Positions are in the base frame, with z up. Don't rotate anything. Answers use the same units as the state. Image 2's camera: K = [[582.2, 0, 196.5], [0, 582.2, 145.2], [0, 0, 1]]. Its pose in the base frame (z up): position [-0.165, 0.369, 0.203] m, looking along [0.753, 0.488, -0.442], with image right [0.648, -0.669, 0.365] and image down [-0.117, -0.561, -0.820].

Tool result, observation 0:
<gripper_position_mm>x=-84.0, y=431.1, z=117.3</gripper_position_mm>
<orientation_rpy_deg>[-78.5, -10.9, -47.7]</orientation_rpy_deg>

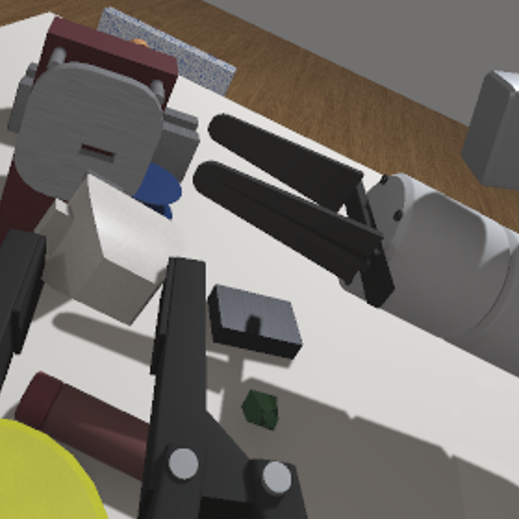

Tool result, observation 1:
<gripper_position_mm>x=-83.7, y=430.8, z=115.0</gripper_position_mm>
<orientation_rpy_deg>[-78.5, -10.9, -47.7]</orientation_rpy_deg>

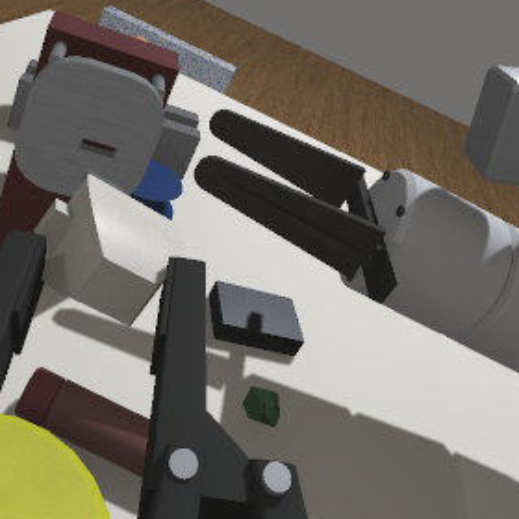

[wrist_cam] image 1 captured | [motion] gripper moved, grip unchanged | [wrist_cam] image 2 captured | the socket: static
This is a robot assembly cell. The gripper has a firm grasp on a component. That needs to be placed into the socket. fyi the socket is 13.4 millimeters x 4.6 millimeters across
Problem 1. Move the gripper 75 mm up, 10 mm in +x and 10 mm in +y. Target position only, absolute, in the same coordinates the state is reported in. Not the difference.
x=-73.7, y=440.8, z=190.0

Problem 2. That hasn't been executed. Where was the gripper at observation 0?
x=-84.0, y=431.1, z=117.3

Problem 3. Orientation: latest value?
[-78.5, -10.9, -47.7]
